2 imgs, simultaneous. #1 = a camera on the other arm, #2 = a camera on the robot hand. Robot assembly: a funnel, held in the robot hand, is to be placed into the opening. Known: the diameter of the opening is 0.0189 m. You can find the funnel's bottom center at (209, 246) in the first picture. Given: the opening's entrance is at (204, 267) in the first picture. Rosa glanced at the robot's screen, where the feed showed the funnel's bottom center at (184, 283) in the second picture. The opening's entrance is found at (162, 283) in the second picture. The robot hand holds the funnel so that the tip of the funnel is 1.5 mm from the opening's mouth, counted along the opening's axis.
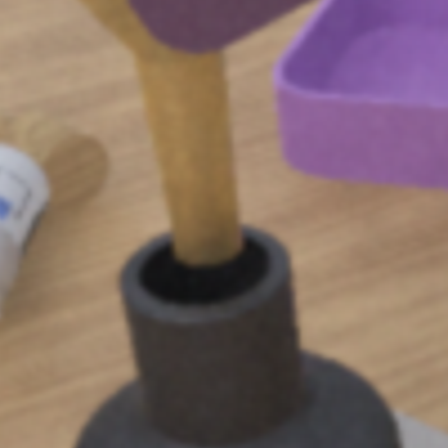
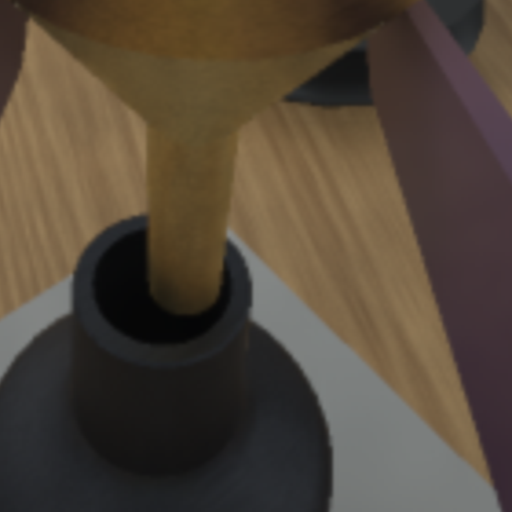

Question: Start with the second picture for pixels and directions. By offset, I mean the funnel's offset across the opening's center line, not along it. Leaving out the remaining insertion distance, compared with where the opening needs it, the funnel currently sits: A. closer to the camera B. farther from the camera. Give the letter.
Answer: A
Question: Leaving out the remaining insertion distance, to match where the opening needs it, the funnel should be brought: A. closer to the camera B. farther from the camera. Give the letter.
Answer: B
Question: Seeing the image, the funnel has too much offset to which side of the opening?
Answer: The right
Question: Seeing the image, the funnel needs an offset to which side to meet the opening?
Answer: The left
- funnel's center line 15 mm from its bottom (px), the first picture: (194, 154)
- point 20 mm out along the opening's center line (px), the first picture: (184, 142)
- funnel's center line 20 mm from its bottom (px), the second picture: (190, 175)
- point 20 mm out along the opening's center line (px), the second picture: (166, 176)
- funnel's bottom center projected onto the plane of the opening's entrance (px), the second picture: (184, 291)
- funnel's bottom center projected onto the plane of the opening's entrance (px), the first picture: (210, 254)
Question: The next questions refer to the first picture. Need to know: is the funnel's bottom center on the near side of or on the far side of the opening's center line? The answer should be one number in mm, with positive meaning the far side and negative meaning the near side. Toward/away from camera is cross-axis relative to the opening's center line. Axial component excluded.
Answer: +3
